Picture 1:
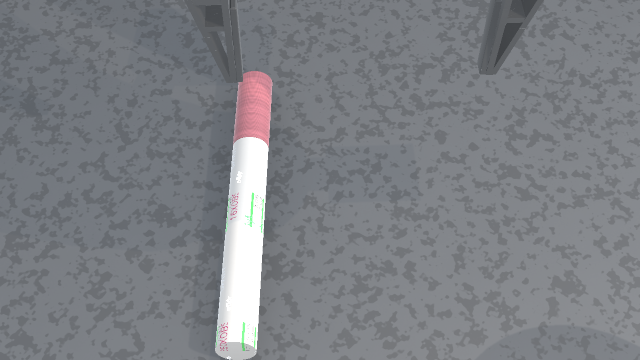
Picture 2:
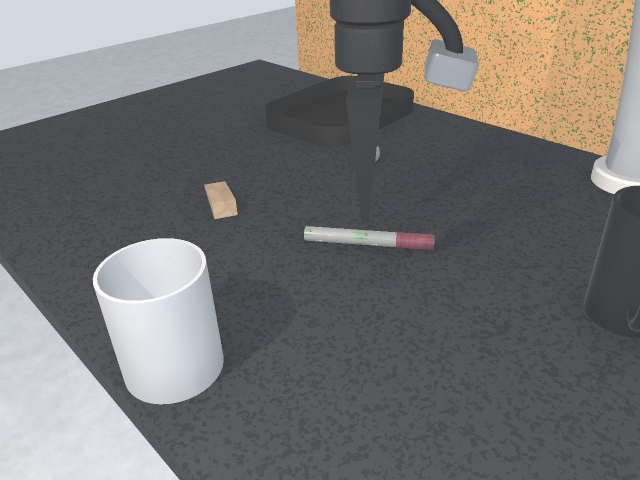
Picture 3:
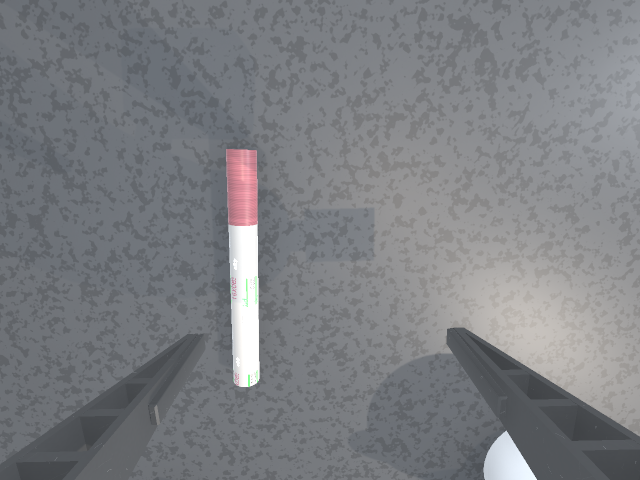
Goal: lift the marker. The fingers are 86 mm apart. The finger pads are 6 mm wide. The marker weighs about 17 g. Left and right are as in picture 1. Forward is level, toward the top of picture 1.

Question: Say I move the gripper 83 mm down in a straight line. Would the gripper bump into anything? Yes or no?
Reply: Yes
